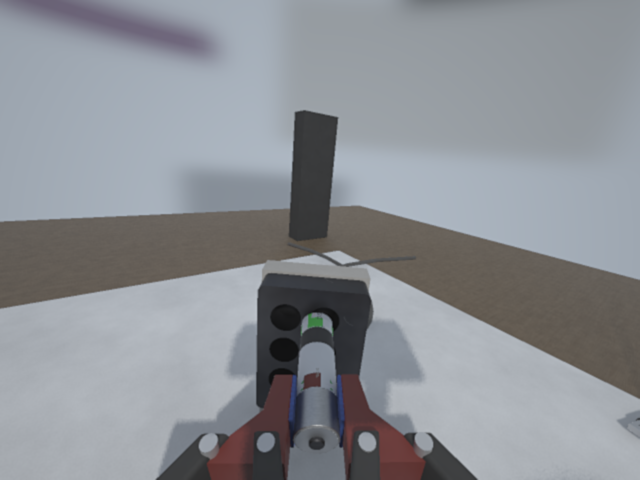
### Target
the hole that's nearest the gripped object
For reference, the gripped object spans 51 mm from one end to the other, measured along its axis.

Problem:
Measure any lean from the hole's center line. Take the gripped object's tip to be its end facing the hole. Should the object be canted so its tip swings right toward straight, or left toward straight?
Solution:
Right
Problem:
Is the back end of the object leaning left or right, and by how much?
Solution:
Right, 2°
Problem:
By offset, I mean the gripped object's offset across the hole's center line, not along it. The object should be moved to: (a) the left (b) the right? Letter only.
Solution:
b
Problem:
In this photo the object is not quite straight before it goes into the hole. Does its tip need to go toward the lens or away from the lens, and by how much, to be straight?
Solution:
Away from the lens, 7°
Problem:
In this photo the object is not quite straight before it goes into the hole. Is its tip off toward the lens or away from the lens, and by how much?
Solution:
Toward the lens, 7°
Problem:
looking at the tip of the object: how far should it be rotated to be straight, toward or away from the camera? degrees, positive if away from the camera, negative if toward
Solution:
+7°
